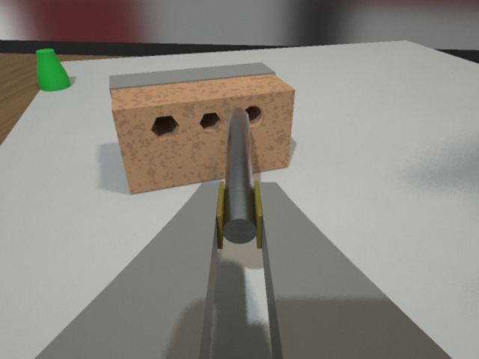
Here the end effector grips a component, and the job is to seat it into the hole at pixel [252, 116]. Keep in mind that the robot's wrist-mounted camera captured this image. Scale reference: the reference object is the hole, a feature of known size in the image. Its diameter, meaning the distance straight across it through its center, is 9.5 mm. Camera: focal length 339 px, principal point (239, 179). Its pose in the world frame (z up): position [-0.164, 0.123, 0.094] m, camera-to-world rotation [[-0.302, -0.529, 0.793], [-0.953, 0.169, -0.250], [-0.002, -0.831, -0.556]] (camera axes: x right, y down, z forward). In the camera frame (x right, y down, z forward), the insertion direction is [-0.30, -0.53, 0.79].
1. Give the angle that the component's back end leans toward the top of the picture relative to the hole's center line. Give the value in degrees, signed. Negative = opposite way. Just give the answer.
-1
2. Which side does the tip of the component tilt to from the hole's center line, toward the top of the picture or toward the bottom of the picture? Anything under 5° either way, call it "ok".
ok
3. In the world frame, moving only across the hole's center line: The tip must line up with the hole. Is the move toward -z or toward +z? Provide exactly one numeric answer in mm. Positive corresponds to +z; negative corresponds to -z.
-3.7
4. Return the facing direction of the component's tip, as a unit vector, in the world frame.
[0.96, -0.29, 0.02]
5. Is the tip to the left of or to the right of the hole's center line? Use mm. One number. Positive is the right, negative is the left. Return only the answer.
-7.6
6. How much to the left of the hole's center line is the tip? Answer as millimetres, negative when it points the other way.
7.6
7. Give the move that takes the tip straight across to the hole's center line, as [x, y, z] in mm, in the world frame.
[0.0, -7.6, -3.7]
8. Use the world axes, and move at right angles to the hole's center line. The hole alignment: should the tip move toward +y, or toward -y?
-y
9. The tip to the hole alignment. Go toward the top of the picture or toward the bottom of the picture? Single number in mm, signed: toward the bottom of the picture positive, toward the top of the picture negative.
3.7
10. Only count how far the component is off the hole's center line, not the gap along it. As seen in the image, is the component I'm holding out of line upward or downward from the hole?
upward
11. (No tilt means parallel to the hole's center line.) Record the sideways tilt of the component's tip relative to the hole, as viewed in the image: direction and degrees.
Right, 17°
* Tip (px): (238, 113)
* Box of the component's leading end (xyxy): [232, 107, 244, 118]
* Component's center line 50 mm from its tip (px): (239, 177)
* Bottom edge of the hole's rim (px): (252, 126)
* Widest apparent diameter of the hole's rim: 21 px
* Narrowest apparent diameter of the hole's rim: 18 px
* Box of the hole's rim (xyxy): [242, 106, 262, 126]
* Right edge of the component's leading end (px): (244, 113)
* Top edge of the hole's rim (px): (252, 107)
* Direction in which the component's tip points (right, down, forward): [-0.01, -0.57, 0.82]
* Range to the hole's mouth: 15.9 cm
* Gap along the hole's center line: 2.5 mm
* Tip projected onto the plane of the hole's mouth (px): (236, 111)
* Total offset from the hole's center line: 8.5 mm
